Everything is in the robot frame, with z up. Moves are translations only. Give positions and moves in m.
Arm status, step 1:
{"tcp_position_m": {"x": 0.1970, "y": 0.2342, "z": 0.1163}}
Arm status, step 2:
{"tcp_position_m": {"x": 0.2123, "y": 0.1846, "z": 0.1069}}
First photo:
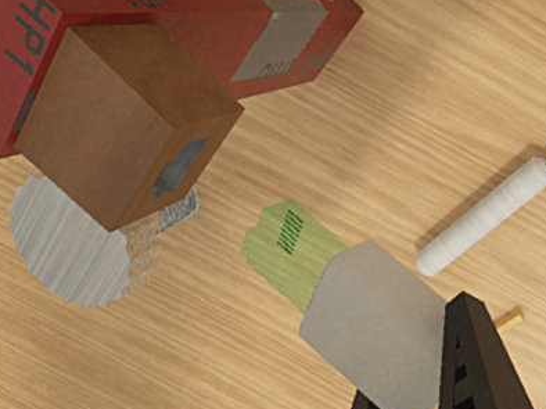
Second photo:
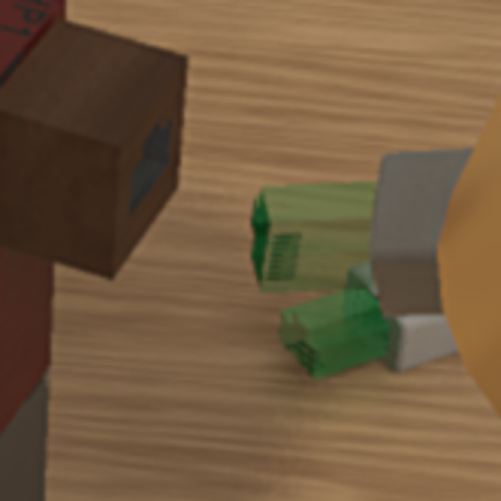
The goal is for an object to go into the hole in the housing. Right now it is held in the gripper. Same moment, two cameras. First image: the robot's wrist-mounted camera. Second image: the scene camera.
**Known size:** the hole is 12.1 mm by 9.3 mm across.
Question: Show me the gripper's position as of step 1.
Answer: {"x": 0.1970, "y": 0.2342, "z": 0.1163}
